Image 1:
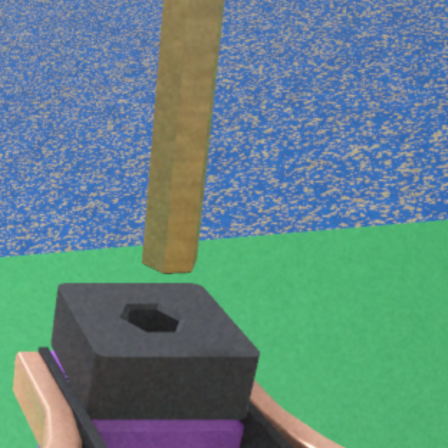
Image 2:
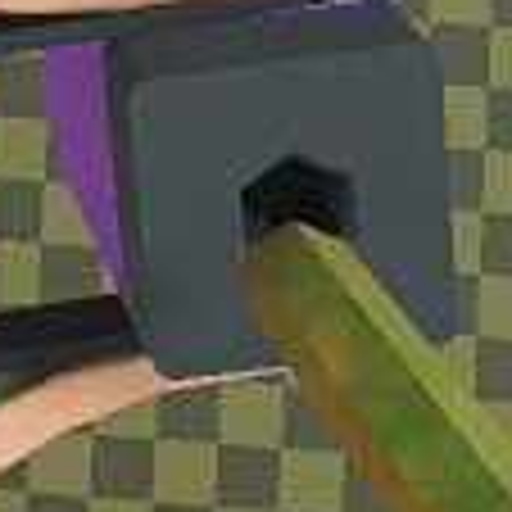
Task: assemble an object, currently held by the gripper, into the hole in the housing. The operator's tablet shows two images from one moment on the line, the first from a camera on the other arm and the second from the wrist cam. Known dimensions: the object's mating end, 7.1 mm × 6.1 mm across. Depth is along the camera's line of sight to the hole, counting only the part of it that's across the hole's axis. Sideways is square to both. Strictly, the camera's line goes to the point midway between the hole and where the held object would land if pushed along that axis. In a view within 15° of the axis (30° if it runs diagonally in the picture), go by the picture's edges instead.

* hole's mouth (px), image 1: [152, 317]
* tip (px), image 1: [169, 264]
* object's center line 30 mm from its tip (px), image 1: [190, 36]
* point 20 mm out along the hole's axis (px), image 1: [175, 180]
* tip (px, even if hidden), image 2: [294, 272]
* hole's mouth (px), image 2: [295, 214]
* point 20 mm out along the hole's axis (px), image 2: [376, 338]
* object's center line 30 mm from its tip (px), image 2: [430, 453]
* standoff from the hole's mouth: 9.1 mm
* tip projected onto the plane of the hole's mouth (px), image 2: [260, 218]
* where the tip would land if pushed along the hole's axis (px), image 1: [158, 325]
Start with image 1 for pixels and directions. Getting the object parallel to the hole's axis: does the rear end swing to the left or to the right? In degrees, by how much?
right, 4 deg
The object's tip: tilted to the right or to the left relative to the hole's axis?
right
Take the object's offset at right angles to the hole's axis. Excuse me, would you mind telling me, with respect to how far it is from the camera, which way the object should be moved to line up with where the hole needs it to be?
Farther from the camera
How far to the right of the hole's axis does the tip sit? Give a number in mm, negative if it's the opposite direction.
0.9
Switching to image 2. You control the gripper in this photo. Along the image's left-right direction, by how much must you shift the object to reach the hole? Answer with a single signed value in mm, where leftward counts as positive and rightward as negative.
-2.2 mm
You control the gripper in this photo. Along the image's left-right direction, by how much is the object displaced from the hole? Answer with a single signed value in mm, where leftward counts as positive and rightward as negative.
+2.2 mm
